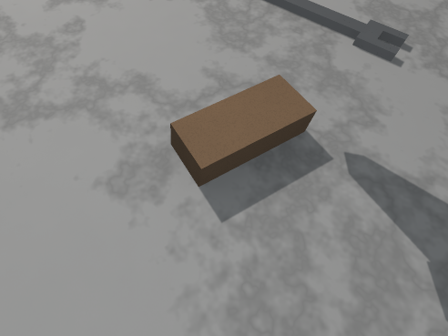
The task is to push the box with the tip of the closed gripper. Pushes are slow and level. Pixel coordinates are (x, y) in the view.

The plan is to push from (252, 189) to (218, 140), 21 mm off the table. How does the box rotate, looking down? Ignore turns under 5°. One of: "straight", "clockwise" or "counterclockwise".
clockwise
